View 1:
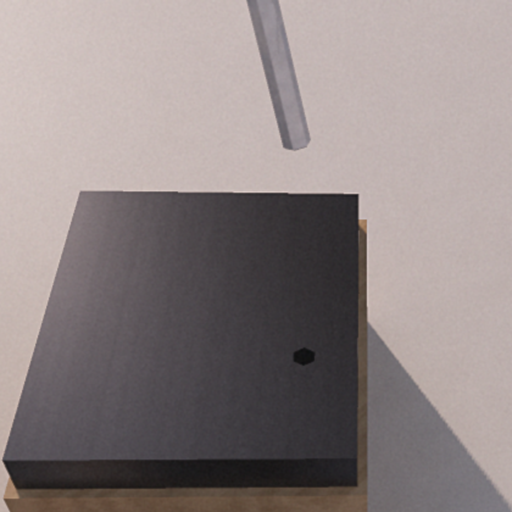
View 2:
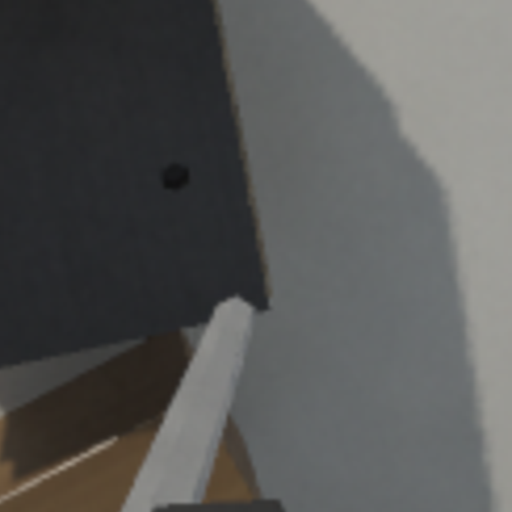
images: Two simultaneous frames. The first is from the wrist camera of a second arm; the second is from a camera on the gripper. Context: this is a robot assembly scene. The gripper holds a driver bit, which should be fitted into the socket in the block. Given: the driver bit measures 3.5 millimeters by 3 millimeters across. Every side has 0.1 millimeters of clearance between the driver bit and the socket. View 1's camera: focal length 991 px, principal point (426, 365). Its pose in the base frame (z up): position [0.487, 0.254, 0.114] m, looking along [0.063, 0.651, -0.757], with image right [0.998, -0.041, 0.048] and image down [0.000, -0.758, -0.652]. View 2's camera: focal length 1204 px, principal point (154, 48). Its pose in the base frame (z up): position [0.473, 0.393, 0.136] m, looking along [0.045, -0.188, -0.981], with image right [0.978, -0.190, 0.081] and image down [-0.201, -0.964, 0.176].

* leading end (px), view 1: (297, 145)
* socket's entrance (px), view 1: (304, 356)
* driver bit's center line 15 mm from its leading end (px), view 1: (267, 19)
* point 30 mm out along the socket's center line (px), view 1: (293, 200)
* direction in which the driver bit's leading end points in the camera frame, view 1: [0.15, 0.80, 0.59]
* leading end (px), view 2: (235, 316)
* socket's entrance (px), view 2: (175, 177)
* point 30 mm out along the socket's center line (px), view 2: (207, 268)
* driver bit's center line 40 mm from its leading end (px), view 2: (175, 475)
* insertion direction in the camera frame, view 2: [-0.08, -0.18, 0.98]
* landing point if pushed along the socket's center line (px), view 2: (185, 183)
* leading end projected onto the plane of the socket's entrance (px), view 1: (310, 361)

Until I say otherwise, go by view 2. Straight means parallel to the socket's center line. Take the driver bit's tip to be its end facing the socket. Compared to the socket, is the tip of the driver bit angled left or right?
Right.

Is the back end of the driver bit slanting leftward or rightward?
It slants leftward.

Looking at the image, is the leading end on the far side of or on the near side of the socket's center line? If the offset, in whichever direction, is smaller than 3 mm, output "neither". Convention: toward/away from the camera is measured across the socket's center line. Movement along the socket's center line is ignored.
neither

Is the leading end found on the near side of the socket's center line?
no

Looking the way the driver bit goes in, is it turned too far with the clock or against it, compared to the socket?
With it

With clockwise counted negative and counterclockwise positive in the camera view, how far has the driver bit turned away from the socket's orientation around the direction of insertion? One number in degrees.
-11°

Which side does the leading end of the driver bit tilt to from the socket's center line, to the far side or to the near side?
far side

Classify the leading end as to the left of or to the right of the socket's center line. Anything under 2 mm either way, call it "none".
none
